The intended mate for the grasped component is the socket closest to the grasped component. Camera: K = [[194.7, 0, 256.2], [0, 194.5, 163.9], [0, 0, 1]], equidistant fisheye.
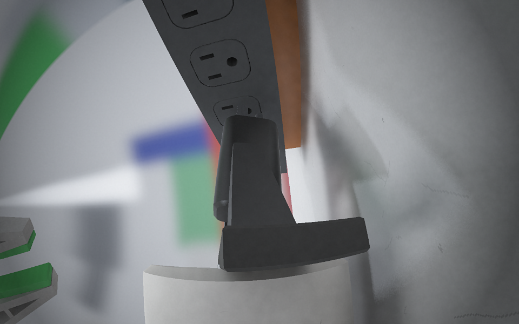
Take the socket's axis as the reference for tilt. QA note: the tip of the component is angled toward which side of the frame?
Right

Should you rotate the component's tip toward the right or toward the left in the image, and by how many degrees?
Toward the left, 4°

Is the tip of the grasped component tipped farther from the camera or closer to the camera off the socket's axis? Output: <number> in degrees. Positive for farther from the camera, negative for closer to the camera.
+2

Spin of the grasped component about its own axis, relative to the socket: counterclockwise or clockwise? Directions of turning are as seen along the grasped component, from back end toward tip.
clockwise

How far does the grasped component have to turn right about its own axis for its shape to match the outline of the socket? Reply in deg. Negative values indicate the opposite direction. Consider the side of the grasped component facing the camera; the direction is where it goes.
-21

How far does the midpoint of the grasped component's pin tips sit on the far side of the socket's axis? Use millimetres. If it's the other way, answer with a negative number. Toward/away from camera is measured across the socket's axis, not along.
-0.8

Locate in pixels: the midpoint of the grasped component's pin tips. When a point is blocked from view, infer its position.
x=249, y=114

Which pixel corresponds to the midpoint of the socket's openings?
x=238, y=112

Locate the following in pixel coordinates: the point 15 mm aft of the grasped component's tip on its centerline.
x=248, y=132

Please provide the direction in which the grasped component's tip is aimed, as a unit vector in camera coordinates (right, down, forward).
[0.01, -0.85, 0.52]

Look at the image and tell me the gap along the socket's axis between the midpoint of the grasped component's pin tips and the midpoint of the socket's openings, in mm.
2.2

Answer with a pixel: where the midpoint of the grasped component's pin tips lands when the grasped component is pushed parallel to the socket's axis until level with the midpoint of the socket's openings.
x=249, y=111

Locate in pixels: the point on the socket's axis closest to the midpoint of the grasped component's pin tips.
x=238, y=115

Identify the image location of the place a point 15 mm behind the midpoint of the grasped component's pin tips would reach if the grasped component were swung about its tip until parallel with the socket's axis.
x=250, y=132
